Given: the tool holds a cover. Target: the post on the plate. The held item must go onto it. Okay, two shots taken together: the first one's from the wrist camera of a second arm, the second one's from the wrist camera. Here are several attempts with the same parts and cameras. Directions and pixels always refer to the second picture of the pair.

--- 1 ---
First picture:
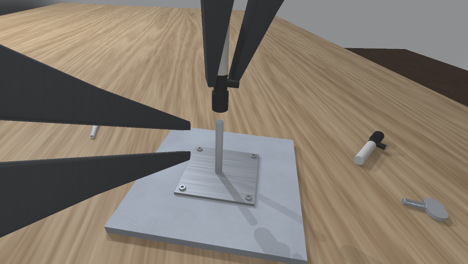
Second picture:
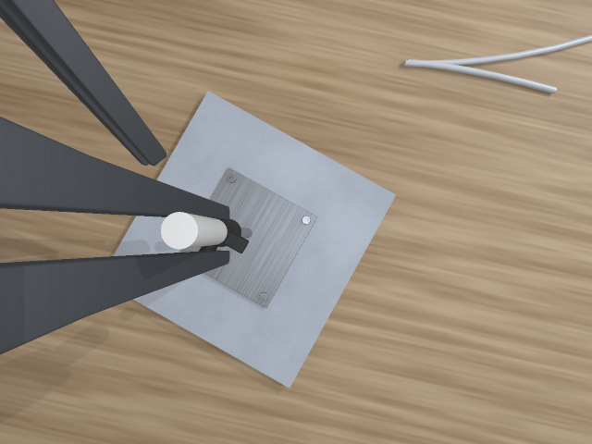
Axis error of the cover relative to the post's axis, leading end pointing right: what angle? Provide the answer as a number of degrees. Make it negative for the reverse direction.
0.0
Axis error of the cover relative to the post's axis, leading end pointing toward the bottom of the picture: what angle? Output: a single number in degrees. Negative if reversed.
0.0
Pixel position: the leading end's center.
(228, 232)
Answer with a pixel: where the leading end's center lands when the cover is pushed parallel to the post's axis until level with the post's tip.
(232, 232)

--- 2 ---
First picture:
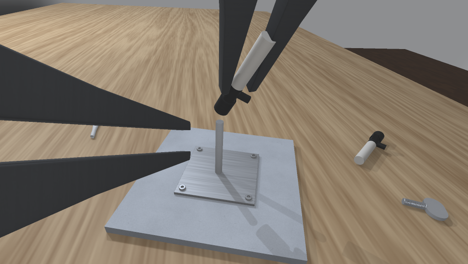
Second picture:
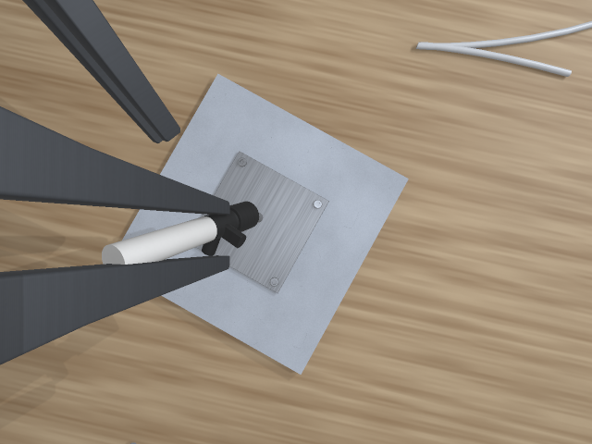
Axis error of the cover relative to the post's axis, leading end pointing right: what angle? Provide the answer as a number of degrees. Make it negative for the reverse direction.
26.5
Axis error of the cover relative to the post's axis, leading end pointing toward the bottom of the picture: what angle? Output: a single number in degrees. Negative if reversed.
-14.1
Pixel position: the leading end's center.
(247, 214)
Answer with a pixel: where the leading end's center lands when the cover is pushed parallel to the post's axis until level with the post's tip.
(250, 215)
